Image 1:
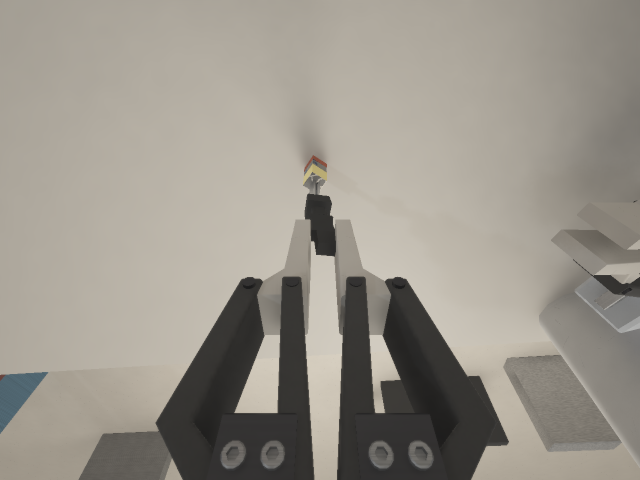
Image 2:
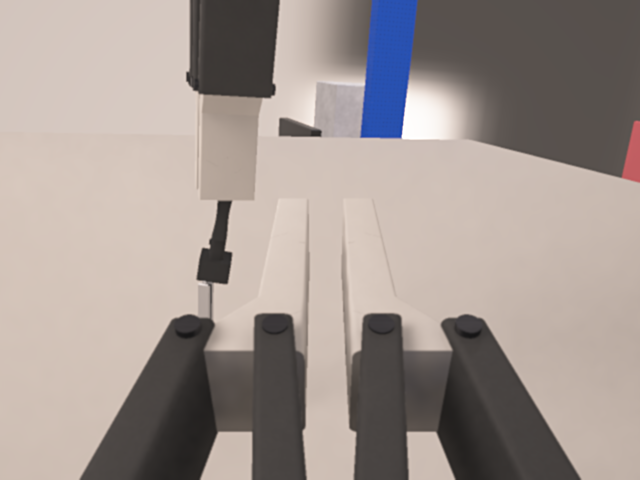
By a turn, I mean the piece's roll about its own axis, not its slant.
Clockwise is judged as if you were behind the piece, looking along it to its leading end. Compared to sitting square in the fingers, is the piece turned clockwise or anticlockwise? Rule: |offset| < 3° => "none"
clockwise
